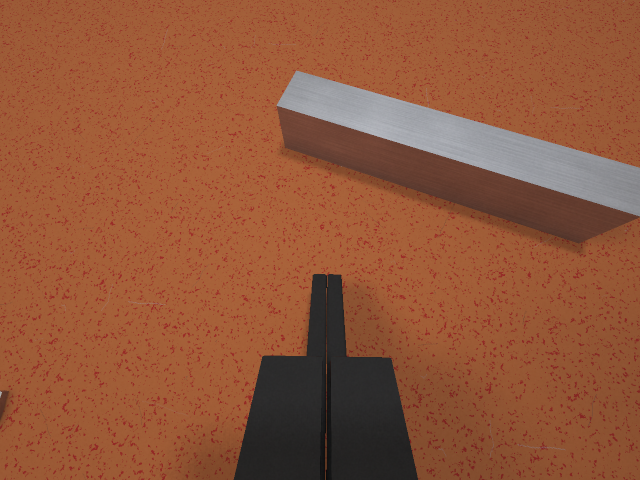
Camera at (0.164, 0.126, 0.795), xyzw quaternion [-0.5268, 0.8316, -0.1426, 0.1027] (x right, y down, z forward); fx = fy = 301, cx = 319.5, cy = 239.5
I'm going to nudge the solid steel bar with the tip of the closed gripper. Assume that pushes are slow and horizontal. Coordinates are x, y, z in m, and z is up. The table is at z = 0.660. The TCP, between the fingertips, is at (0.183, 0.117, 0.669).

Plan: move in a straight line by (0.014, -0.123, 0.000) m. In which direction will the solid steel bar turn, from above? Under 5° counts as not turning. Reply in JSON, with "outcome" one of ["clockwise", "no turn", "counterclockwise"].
{"outcome": "counterclockwise"}
